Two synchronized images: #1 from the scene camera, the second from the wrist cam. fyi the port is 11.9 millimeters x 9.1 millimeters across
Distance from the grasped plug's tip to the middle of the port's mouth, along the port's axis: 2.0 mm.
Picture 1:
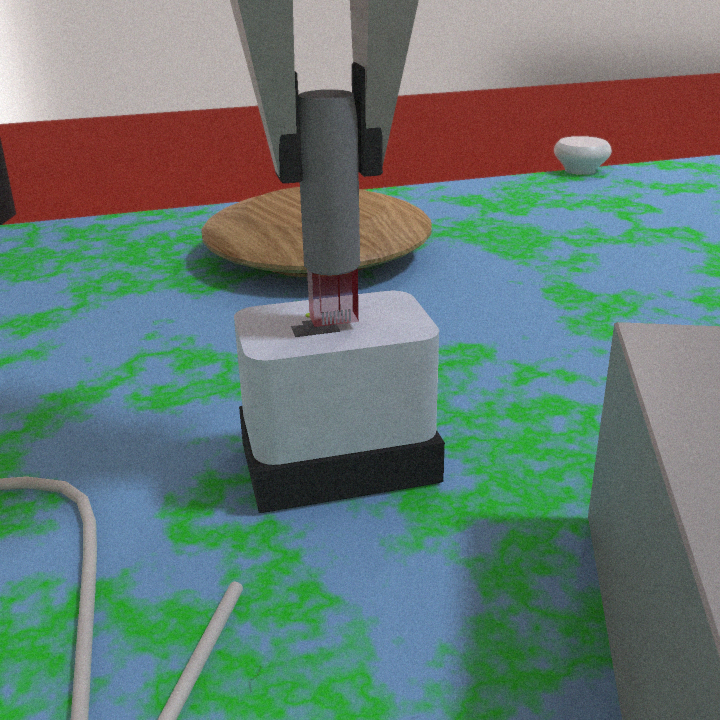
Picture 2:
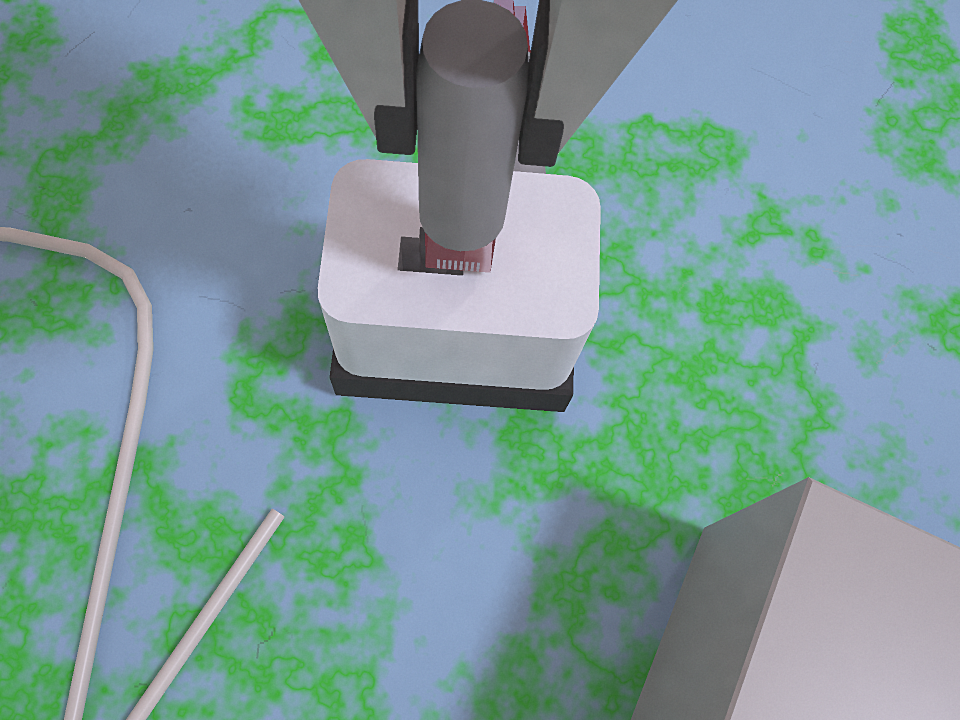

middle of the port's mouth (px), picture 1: (315, 328)
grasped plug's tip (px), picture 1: (333, 319)
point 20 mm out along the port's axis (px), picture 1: (312, 256)
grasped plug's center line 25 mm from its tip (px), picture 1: (330, 227)
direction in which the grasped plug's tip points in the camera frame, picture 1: [0.02, 0.89, 0.46]
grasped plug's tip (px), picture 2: (459, 253)
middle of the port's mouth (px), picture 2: (431, 255)
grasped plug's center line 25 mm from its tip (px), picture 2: (464, 181)
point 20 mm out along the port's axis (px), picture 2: (432, 200)
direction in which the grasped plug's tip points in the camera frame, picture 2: [-0.06, 0.33, 0.94]
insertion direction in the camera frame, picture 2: [-0.06, 0.33, 0.94]
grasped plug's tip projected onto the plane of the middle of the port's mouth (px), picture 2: (458, 258)
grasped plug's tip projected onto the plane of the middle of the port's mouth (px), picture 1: (334, 326)
